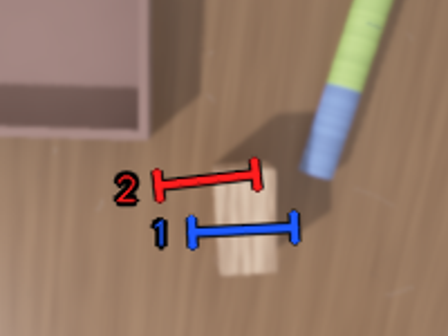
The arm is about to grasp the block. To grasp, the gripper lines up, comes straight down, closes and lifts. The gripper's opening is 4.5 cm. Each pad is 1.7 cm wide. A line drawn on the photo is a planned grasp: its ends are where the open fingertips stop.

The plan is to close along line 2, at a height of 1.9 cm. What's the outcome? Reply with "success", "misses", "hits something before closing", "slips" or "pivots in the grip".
hits something before closing
